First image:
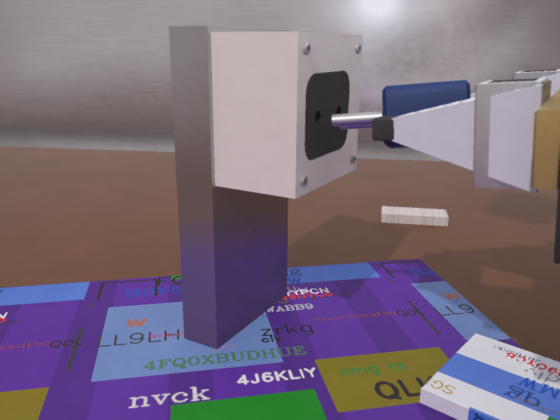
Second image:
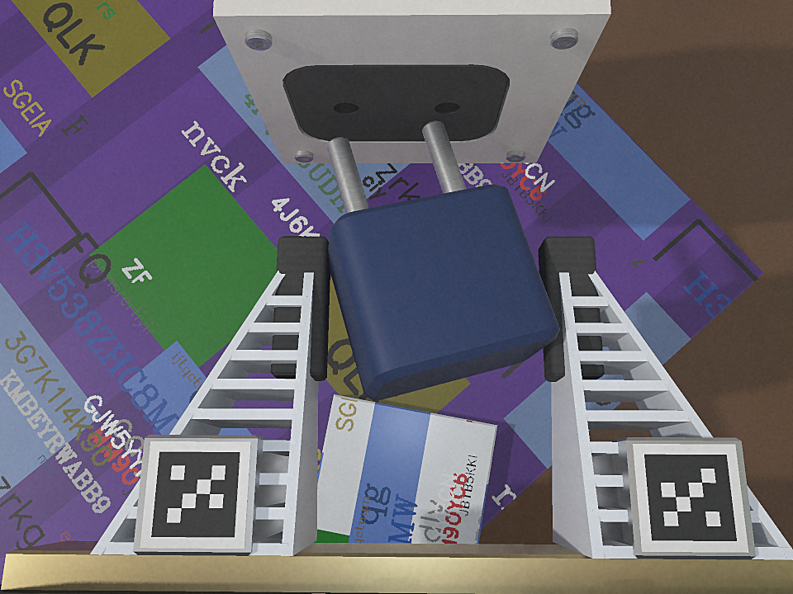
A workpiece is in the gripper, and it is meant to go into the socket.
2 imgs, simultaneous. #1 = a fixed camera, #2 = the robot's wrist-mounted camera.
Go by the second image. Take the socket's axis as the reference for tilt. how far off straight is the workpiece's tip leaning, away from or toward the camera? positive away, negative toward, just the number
+7°
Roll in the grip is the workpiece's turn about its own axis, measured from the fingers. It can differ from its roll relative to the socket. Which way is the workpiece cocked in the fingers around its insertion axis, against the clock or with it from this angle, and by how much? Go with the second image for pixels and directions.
With the clock, 10°
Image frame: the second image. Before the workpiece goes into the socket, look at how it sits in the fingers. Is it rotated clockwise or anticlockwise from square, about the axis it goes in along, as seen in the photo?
It's rotated clockwise from square.
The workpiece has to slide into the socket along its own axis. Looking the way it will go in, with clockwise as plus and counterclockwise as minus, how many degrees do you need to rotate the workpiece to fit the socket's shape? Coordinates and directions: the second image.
-11°
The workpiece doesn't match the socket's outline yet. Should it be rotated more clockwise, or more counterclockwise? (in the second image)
It should be rotated more counterclockwise.
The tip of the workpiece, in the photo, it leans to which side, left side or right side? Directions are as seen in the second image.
left
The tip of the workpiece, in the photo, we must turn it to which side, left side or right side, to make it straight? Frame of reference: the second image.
right
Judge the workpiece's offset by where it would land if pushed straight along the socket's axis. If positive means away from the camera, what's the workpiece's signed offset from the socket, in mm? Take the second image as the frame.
+2.6 mm
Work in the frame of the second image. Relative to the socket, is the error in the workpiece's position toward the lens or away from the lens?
Away from the lens
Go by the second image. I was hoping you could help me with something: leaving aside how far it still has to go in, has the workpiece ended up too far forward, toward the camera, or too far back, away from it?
back
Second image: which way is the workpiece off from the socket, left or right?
left
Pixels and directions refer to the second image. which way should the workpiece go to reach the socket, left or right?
right
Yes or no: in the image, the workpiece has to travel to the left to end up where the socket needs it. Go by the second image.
No
